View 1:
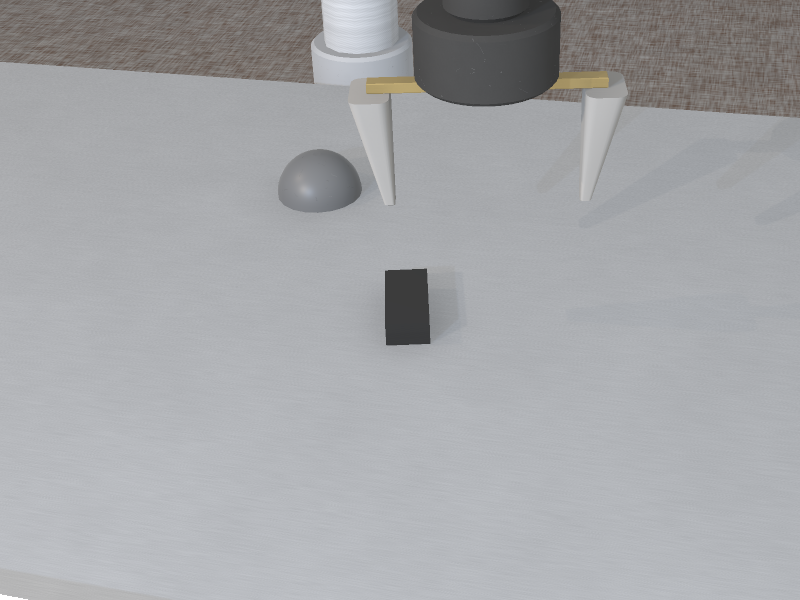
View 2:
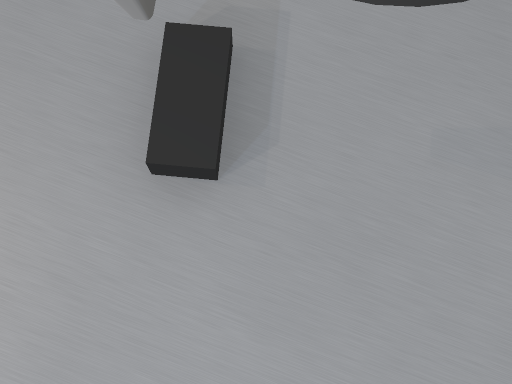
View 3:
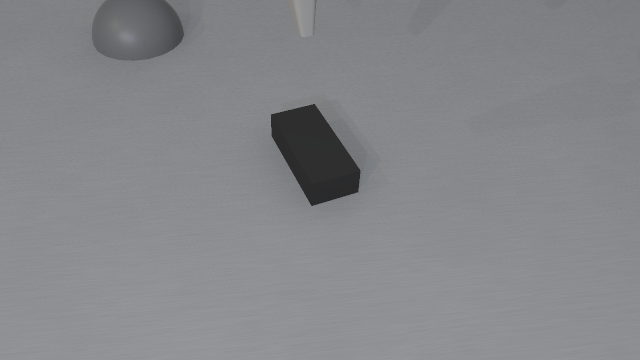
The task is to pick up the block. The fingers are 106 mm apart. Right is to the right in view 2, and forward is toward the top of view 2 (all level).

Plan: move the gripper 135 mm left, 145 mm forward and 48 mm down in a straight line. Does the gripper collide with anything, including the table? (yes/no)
no
